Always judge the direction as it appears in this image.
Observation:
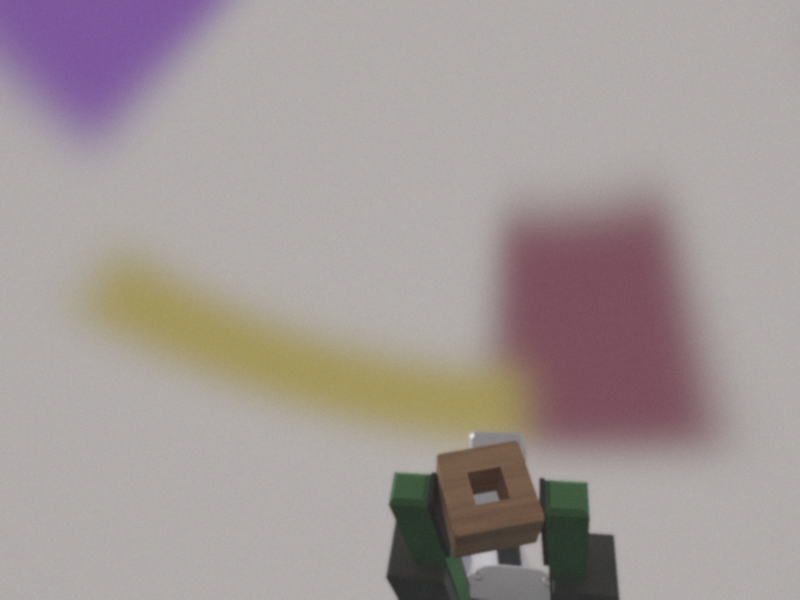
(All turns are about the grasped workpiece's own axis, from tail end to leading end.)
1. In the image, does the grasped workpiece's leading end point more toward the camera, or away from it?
toward

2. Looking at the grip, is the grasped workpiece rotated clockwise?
no

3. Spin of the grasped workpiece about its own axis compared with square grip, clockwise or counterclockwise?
counterclockwise
